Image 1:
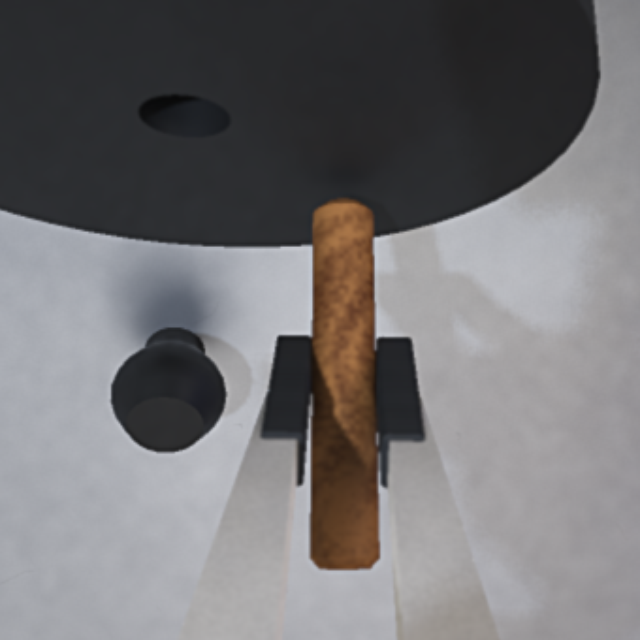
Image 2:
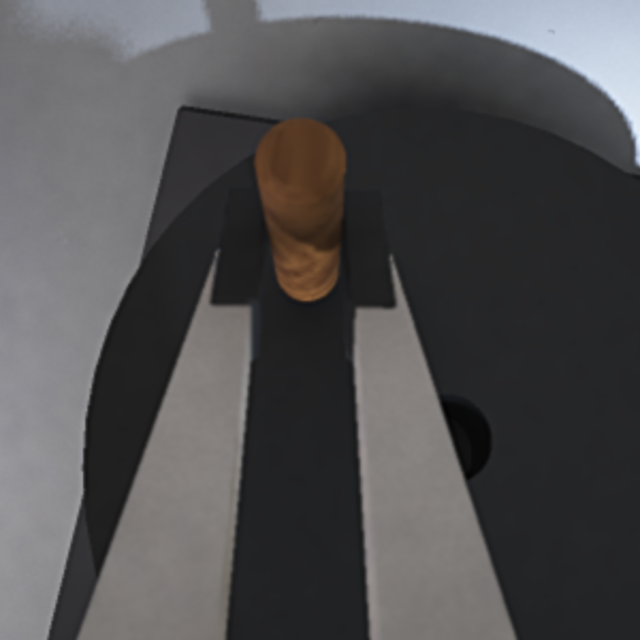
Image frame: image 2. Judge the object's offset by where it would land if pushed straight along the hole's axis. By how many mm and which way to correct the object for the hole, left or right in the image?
24.9 mm right
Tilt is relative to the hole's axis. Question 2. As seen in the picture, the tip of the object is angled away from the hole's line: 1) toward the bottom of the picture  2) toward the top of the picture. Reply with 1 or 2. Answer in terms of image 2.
2
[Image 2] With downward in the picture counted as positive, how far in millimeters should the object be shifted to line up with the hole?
+28.5 mm
